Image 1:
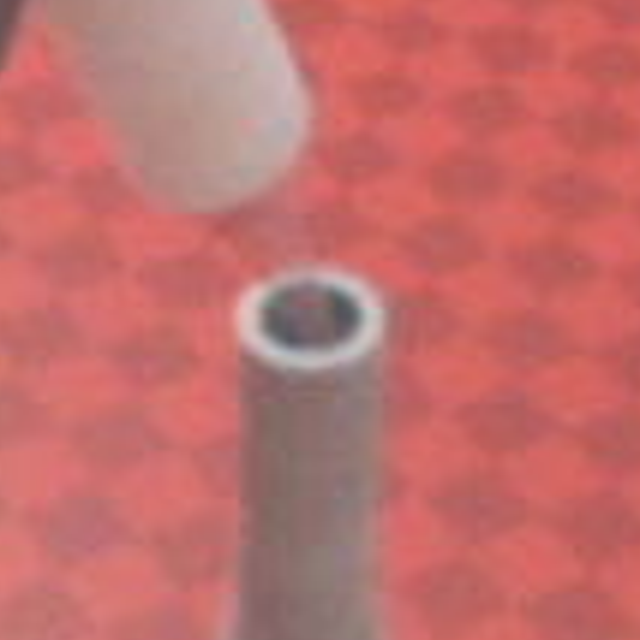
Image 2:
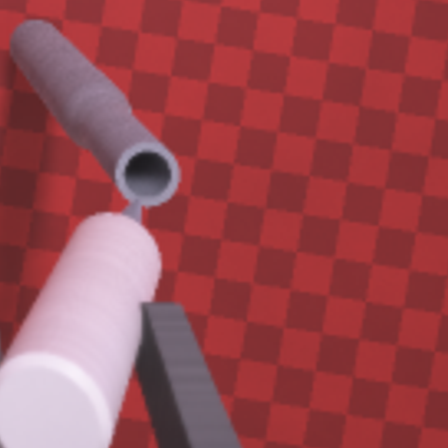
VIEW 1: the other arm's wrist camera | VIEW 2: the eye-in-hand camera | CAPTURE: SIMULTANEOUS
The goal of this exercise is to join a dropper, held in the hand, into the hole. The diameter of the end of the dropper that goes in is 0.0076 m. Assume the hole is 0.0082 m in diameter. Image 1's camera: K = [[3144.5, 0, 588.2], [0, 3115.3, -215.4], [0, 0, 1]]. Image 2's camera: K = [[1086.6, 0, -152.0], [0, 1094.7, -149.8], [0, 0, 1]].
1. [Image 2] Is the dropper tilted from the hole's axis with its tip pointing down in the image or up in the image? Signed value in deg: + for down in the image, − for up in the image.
1
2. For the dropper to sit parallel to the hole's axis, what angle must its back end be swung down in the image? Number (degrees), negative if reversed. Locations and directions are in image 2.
1
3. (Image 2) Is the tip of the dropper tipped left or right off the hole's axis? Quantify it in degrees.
22 degrees right
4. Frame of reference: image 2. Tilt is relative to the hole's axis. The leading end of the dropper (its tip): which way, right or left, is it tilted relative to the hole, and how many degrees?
Right, 22°
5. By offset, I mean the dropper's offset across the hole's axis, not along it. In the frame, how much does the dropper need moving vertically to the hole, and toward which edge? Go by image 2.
4.4 mm, toward the top edge
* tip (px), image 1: [326, 346]
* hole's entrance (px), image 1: [310, 317]
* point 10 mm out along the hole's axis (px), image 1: [313, 217]
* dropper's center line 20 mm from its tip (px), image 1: [247, 195]
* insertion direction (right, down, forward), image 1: [-0.07, 0.84, 0.54]
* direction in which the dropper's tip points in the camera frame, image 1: [0.22, 0.67, 0.71]
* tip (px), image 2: [137, 202]
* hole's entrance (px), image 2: [147, 174]
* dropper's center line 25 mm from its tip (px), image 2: [116, 252]
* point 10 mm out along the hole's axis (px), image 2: [164, 193]
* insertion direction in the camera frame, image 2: [0.00, -0.02, 1.00]
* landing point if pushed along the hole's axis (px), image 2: [135, 200]
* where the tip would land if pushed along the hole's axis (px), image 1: [325, 359]
